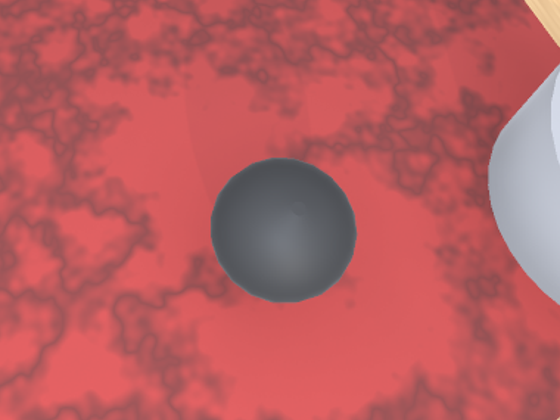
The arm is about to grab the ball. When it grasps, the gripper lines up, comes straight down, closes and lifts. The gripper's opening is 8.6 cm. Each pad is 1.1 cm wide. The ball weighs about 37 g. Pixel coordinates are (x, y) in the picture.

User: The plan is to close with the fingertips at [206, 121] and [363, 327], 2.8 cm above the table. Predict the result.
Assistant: It's held firmly, and lifts cleanly.
